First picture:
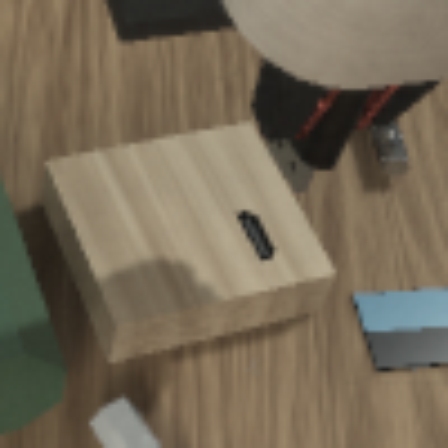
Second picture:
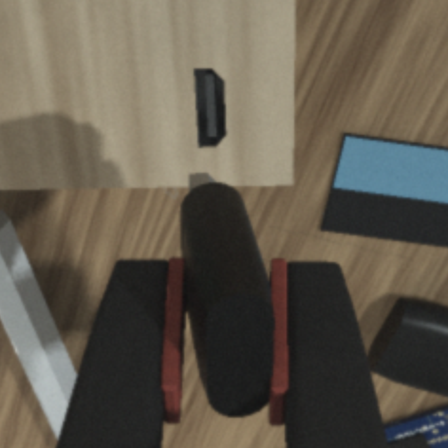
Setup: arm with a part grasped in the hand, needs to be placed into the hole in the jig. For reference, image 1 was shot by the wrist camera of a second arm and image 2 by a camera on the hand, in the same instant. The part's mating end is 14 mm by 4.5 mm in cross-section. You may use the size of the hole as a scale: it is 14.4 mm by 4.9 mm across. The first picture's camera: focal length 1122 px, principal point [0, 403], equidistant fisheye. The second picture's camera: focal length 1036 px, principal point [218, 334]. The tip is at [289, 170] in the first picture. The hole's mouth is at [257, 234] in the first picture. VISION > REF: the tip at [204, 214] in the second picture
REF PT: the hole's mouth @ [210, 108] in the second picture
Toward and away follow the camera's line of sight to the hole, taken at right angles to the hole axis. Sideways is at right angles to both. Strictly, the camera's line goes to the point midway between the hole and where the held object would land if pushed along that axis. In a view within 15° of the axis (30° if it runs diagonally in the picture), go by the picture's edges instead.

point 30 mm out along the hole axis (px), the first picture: [286, 146]
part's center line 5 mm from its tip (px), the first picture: [297, 152]
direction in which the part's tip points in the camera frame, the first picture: [-0.16, 0.59, 0.79]
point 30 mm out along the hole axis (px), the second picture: [203, 209]
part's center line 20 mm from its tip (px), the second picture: [222, 287]
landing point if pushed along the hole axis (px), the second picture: [210, 127]
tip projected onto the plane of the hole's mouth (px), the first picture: [262, 246]
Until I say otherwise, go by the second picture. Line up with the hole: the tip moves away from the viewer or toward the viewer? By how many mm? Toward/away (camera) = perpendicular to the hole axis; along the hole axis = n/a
3 mm toward
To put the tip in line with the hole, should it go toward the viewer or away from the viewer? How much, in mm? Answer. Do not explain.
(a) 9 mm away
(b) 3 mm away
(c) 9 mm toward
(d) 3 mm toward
d
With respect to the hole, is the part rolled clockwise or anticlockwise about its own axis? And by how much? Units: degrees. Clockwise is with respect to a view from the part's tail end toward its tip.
2 degrees clockwise
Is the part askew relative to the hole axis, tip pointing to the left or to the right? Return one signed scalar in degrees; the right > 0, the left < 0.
-9
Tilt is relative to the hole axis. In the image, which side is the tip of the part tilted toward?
Left
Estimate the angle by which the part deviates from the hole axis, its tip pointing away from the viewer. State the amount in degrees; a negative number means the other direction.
6
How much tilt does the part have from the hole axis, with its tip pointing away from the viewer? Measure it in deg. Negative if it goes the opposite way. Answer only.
6
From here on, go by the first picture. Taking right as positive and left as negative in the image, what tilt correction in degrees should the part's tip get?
4°
